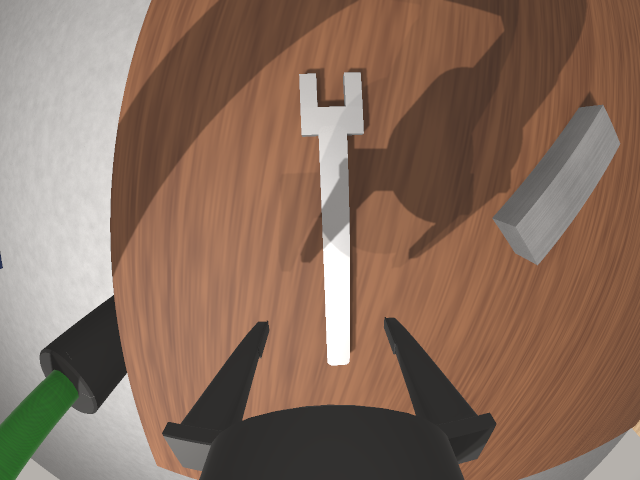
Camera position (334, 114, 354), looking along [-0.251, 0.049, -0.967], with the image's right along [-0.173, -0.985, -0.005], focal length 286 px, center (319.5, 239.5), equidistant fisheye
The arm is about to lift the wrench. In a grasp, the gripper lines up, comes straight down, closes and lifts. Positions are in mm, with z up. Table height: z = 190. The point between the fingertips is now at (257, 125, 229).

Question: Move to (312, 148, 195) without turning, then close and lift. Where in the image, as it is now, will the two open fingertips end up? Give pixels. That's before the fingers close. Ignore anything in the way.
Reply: (221, 216) and (321, 212)

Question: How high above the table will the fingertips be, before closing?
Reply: 5 mm

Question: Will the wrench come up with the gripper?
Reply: No.

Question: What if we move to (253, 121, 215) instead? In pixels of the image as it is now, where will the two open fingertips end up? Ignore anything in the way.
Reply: (281, 317) and (386, 313)

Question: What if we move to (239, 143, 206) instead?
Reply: (254, 333) and (349, 332)

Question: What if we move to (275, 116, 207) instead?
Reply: (282, 275) and (387, 272)
